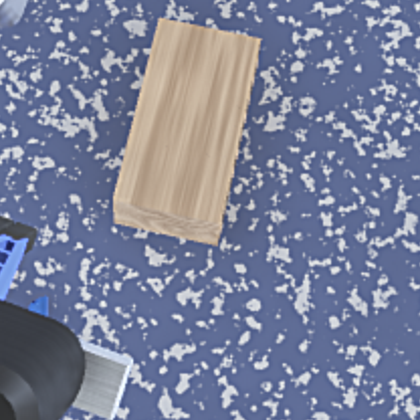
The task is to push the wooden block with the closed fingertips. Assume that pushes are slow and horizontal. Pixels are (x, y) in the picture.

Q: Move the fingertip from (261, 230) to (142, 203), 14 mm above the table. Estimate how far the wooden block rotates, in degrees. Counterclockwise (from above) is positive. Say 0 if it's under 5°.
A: -41
